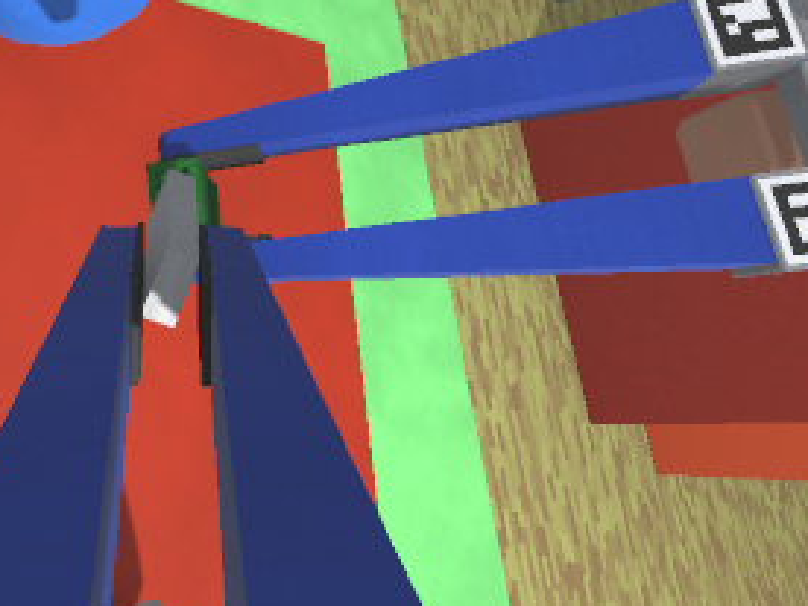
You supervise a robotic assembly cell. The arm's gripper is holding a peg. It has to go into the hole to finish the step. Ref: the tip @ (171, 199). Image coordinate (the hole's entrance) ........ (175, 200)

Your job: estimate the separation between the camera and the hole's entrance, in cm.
17.6 cm
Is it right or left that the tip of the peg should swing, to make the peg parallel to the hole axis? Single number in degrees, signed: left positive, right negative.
-8.0
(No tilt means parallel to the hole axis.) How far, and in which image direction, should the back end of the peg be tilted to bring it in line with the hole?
8.0° to the left
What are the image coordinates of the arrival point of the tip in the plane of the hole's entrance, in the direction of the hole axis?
(174, 202)
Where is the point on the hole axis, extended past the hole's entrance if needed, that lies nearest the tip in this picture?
(172, 198)
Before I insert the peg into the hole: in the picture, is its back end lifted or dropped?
Dropped
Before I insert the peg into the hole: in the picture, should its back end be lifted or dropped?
Lifted
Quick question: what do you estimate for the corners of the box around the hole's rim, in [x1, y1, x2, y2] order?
[156, 166, 195, 235]
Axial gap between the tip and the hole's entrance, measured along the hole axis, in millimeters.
Can't tell exactly from nearly end-on: probably 0 to 6 mm. A look from the side would settle it.
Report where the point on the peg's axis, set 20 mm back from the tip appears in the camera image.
(171, 239)
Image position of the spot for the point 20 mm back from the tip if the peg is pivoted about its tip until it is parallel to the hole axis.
(152, 183)
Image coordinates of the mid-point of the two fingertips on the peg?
(171, 269)
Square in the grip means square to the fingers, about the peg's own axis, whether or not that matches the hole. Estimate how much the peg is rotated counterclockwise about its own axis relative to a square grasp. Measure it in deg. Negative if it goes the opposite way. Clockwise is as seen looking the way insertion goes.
-20.3
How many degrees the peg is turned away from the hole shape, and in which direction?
29.6° clockwise
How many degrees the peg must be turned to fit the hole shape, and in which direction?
29.6° counterclockwise
